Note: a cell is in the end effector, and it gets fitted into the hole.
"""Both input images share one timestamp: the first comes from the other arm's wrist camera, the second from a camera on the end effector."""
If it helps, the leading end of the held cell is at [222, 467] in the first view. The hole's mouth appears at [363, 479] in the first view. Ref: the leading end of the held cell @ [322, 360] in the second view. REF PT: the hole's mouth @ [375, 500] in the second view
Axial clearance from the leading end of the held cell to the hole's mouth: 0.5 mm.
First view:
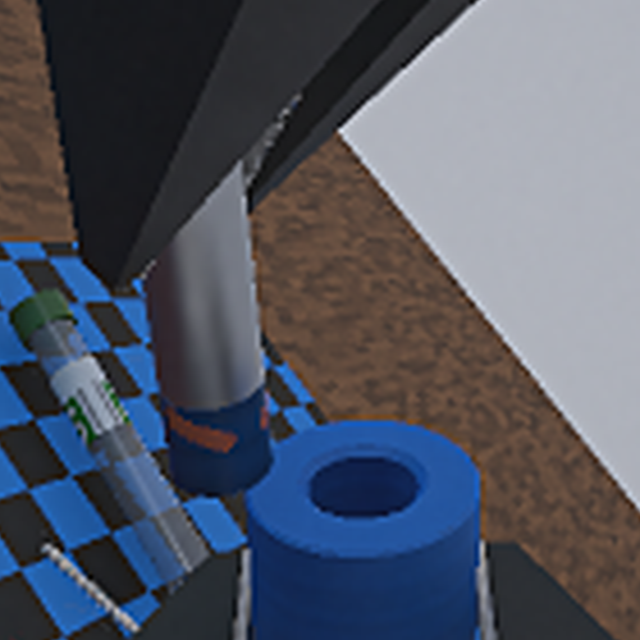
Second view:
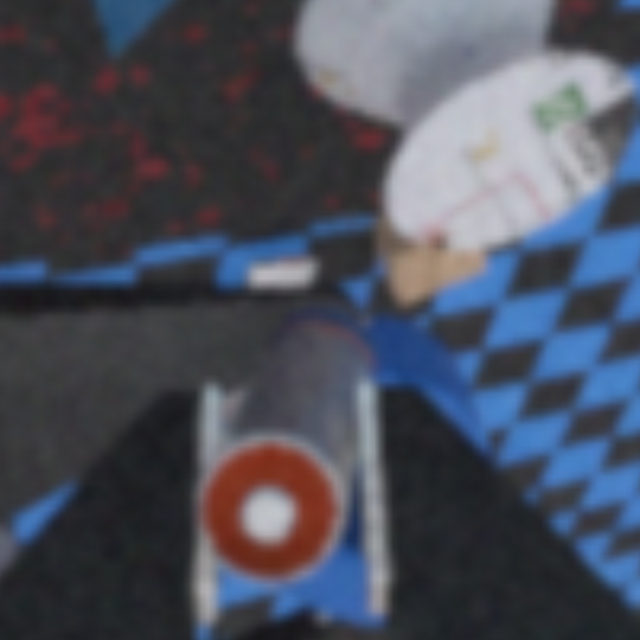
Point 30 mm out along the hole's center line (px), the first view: [359, 206]
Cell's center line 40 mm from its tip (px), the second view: [276, 492]
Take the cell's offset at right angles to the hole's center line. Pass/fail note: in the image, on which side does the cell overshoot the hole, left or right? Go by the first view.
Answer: Left
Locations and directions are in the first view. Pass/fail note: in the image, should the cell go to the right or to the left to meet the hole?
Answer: To the right
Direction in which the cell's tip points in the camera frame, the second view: [0.03, -0.01, 1.00]
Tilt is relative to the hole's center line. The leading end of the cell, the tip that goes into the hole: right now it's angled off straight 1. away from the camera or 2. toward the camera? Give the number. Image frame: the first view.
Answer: 1
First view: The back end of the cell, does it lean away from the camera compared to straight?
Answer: No
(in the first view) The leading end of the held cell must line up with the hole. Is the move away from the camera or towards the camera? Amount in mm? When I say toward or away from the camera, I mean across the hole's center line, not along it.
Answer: Towards, 3 mm
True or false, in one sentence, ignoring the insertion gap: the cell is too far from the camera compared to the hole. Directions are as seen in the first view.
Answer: True, it is too far from the camera.
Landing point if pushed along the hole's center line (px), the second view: [322, 358]
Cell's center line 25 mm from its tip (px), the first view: [194, 252]
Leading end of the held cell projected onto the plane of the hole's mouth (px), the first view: [222, 471]
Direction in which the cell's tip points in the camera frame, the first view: [0.03, 0.90, 0.44]
